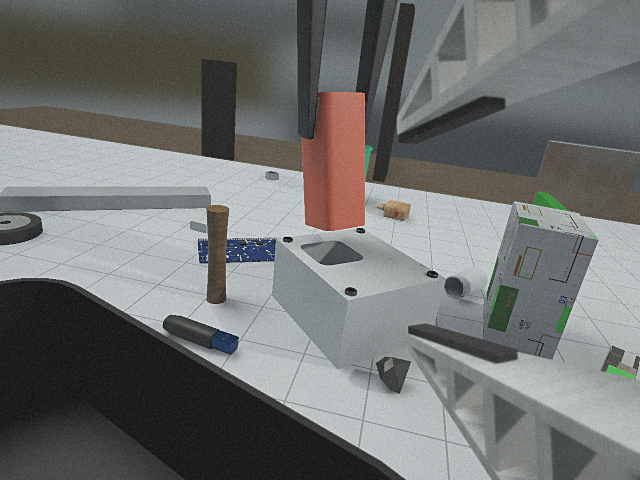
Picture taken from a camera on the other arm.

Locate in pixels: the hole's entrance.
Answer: [331, 252]
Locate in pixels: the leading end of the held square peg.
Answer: [334, 224]
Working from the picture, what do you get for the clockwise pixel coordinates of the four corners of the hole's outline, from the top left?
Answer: [296, 245], [338, 239], [367, 259], [322, 266]
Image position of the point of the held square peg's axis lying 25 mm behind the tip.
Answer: [333, 183]
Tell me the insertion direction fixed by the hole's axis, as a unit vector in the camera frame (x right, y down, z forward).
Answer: [-0.11, 0.92, 0.38]
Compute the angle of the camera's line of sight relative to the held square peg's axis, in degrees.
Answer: 78
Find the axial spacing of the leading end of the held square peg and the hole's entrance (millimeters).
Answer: 14
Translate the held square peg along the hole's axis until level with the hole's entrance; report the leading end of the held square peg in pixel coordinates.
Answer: [332, 245]
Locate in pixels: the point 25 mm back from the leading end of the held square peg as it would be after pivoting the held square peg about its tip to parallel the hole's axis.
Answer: [339, 185]
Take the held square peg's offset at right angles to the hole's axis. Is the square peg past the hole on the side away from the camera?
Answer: Yes
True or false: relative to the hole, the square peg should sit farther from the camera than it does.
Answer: False
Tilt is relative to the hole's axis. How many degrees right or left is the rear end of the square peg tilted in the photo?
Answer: 8° left.
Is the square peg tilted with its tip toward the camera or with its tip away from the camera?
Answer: It's tilted 8° with its tip toward the camera.
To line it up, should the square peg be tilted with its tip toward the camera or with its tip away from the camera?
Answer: Tilt it 8° with its tip away from the camera.
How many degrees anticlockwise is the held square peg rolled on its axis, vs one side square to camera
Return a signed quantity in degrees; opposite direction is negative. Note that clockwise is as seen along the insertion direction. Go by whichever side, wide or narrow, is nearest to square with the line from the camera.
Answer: 34
